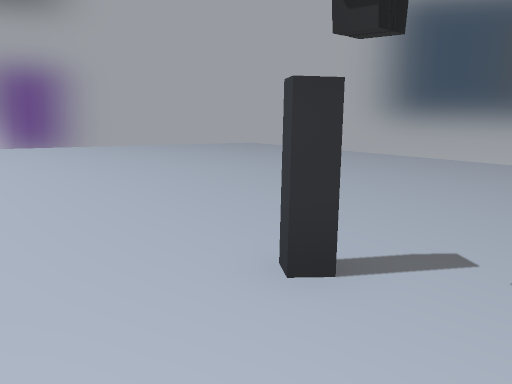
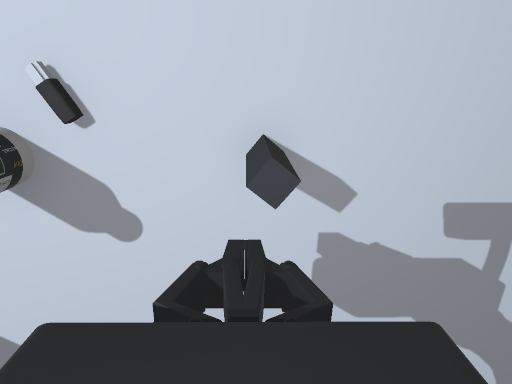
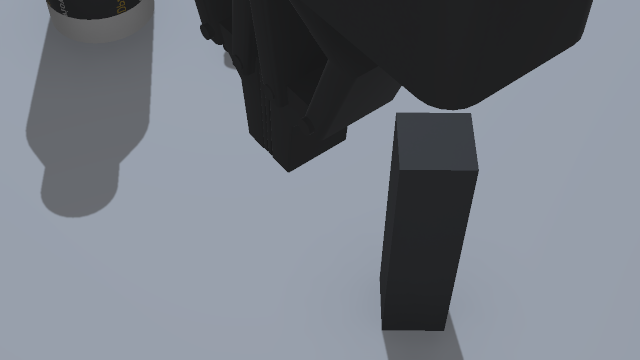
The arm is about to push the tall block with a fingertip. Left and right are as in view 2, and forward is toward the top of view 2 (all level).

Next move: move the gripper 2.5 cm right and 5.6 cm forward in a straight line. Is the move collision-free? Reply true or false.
true
